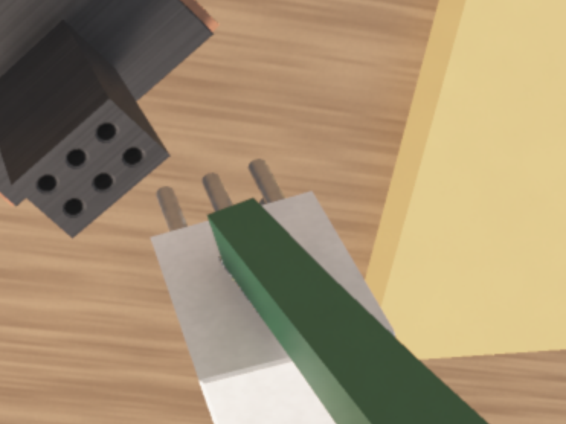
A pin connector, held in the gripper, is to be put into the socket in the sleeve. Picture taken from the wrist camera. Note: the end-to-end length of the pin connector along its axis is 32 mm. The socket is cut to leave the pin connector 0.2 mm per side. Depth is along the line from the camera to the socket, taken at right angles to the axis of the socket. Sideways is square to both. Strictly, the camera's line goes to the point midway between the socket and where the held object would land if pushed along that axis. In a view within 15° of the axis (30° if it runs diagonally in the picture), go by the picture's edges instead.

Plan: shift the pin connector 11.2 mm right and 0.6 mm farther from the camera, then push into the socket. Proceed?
No. That move goes the wrong way. Tilt the pin connector's rear end 5° right, pivoting on its tip. Turn it 24° counterclockwise, as seen from its rear end. Shift the pin connector 11.2 mm left and 0.6 mm farther from the camera. Then slide it straight in.
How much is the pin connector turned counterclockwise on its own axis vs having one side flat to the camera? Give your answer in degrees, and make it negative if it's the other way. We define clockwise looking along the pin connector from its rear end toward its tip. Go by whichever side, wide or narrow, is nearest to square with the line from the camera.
-5
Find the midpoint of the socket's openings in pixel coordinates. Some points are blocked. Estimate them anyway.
x=90, y=170
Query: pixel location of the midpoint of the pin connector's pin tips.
x=216, y=198
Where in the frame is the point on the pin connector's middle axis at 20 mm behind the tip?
x=268, y=313
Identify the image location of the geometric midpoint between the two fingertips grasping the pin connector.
x=258, y=303
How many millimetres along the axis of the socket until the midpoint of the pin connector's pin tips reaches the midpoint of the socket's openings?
18.7 mm
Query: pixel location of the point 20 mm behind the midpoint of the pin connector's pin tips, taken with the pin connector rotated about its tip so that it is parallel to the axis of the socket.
x=284, y=300
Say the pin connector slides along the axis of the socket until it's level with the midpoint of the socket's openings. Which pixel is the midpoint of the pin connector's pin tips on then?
x=168, y=126
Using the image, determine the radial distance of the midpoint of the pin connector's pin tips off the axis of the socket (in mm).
11.2
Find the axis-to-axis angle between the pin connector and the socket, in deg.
6
